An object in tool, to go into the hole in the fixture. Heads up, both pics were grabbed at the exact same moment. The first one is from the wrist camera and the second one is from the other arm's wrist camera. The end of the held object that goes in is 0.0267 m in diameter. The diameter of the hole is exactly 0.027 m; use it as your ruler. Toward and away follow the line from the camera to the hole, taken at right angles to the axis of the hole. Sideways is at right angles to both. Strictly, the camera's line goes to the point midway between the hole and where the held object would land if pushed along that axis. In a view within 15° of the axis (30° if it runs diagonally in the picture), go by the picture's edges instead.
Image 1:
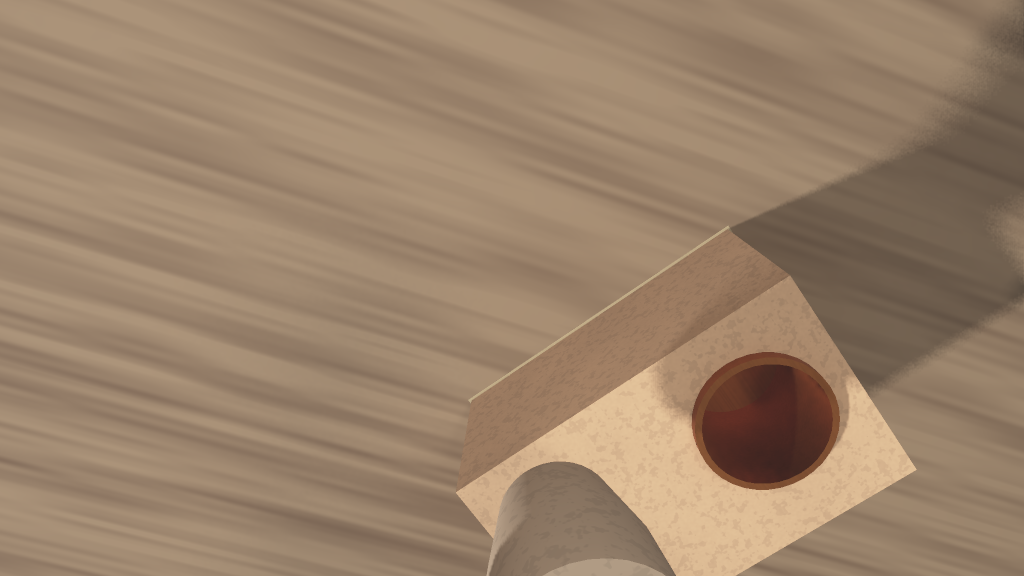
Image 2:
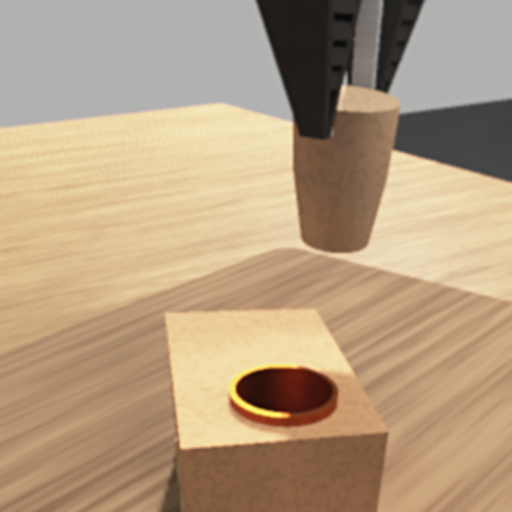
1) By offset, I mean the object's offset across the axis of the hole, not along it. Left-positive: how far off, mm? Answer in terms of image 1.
43.1 mm

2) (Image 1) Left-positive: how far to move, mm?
-43.1 mm

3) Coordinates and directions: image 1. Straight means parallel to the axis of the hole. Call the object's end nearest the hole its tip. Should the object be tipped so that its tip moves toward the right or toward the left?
Its tip should move toward the right.

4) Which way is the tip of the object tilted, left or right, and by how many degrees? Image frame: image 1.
Left, 6 degrees

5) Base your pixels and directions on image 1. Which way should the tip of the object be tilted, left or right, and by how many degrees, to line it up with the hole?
Right, 6 degrees
